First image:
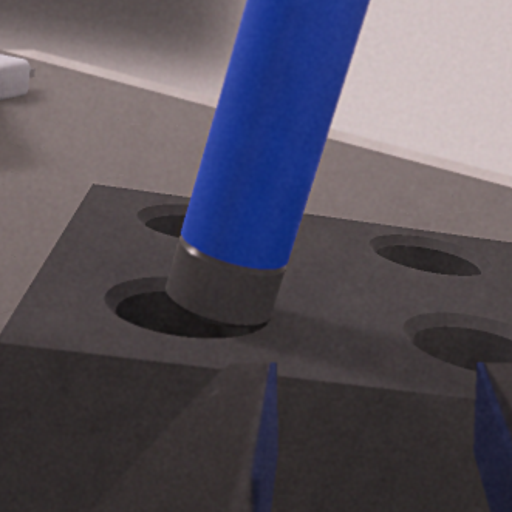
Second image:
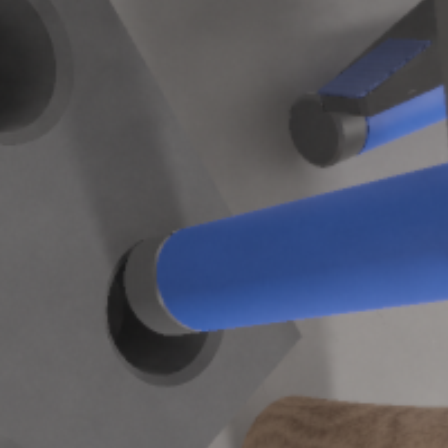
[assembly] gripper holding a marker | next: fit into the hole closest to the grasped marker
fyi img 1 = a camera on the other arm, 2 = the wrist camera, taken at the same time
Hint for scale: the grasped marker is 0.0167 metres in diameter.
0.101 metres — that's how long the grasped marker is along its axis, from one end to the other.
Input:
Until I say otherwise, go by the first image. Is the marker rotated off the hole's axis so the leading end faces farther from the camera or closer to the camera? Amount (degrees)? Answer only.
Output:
Farther, 1°
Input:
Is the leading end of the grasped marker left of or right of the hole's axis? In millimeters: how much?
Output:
Right, 4.4 mm
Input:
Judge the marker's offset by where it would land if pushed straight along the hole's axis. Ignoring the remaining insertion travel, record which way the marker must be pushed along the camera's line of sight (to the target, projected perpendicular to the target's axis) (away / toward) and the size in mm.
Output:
Away, 1.6 mm
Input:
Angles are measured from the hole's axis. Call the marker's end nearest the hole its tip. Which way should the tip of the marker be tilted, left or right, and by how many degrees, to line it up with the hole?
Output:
Right, 8 degrees
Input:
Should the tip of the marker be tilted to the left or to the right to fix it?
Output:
The tip should be tilted to the right.
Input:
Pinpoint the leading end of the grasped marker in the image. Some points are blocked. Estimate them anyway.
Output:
[217, 305]
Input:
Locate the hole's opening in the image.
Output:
[188, 305]
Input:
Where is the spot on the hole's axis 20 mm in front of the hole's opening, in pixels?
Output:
[205, 181]
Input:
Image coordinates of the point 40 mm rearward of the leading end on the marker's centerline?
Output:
[291, 56]
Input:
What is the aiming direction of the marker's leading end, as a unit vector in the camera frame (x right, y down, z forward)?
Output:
[-0.30, 0.92, 0.26]
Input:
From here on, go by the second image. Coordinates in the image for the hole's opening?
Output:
[168, 312]
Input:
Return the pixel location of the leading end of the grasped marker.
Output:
[165, 286]
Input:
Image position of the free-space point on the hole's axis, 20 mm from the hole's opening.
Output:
[248, 315]
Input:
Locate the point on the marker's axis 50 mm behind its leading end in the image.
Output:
[378, 246]
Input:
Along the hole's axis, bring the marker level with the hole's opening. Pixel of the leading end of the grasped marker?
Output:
[160, 285]
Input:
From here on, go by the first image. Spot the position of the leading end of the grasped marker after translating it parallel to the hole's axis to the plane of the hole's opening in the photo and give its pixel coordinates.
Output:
[216, 312]
